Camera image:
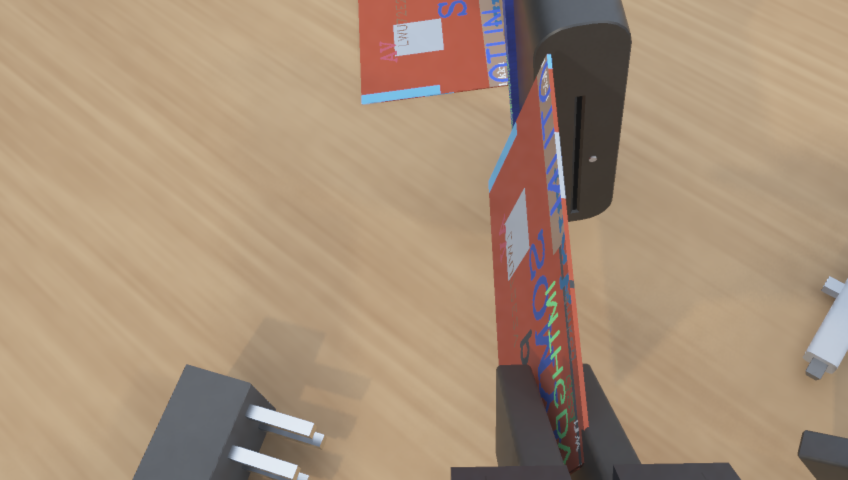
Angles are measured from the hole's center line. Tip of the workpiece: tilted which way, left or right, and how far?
5° to the right
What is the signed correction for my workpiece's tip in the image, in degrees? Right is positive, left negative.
-5°
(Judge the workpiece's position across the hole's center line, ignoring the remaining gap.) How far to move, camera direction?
24.1 mm away from the camera.
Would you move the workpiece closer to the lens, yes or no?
No
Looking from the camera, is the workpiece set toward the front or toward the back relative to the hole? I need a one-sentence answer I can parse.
It is set toward the front.
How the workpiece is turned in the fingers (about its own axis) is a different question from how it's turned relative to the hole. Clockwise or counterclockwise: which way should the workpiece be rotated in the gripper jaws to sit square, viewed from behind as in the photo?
Counterclockwise
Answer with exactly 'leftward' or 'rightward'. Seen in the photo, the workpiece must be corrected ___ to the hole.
rightward
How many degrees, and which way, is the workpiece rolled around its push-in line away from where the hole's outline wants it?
17° clockwise.
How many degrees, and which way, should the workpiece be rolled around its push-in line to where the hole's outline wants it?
17° counterclockwise.
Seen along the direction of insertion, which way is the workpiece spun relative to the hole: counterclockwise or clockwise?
It's spun clockwise.
